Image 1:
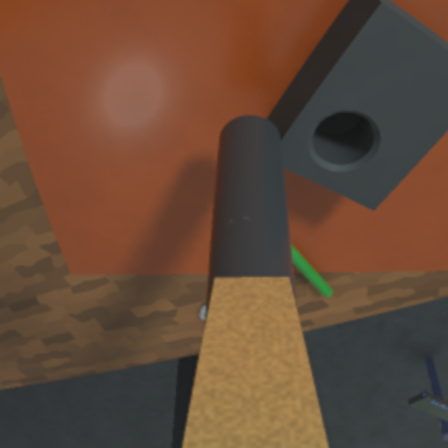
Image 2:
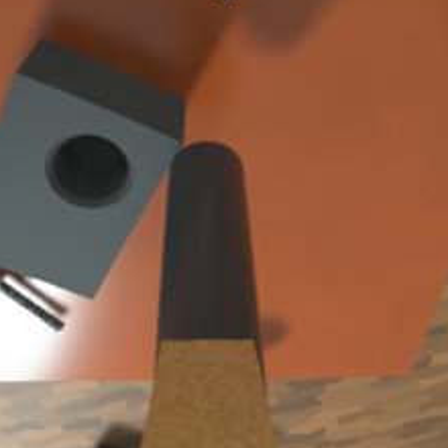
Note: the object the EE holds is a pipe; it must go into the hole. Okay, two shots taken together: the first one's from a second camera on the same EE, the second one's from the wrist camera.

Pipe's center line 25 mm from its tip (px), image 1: (249, 181)
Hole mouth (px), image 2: (89, 171)

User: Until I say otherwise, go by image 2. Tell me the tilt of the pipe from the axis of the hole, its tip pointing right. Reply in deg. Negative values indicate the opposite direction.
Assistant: 0
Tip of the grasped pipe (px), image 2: (206, 173)
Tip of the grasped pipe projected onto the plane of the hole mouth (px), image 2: (206, 170)

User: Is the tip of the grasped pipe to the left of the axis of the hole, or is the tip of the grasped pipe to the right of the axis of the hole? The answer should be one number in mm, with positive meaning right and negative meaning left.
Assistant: 36

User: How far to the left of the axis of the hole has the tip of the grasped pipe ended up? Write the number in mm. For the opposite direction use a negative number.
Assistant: -36
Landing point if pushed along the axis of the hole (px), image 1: (249, 139)
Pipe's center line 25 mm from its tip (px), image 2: (207, 223)
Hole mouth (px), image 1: (344, 142)
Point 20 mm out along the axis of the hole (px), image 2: (78, 209)
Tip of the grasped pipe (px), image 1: (249, 141)
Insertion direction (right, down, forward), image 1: [-0.03, -0.74, 0.68]

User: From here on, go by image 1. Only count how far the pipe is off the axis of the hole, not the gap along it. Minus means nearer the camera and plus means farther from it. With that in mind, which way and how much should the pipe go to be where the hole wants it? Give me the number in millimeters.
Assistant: +8 mm

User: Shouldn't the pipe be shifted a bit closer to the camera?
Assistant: No
